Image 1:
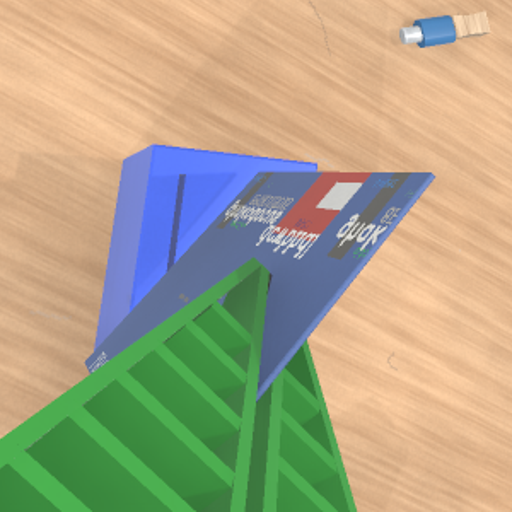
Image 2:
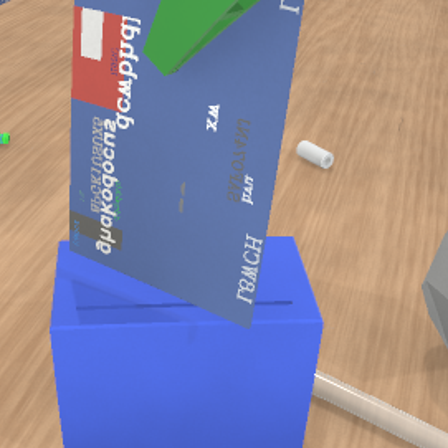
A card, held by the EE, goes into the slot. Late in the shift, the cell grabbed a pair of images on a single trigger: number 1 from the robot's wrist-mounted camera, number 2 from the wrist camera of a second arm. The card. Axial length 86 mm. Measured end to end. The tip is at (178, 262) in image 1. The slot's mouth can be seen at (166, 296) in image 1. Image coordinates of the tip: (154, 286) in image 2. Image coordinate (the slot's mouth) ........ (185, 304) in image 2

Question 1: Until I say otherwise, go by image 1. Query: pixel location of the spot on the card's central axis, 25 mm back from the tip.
(203, 275)
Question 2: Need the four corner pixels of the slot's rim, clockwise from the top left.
(179, 177), (185, 177), (153, 425), (146, 425)
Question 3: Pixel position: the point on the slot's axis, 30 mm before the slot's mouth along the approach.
(196, 306)
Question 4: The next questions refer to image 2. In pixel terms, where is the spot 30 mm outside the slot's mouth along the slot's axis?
(188, 199)
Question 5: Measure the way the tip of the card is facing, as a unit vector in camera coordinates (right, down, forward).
[-0.09, 0.73, 0.68]
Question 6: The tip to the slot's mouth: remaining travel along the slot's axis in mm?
5.4 mm
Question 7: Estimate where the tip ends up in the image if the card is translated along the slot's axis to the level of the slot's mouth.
(154, 304)
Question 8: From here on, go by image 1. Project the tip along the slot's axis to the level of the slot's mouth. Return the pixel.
(173, 261)
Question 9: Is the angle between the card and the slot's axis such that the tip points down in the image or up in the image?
up
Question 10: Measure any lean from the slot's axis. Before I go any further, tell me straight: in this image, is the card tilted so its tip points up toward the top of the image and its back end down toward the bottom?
Yes
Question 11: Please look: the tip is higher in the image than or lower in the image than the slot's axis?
higher
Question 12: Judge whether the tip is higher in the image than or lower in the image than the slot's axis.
higher
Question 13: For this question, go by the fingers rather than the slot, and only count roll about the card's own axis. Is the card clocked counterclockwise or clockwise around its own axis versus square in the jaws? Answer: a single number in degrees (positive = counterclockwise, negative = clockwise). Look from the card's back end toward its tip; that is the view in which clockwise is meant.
0
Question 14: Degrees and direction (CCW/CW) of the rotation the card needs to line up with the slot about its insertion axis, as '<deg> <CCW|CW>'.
37 CCW
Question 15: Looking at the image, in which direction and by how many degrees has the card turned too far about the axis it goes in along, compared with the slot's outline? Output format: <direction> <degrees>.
clockwise 37
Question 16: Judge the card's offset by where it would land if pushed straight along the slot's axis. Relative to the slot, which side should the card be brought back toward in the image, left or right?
Left
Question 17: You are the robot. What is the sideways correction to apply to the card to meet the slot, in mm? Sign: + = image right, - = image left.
-1.0 mm
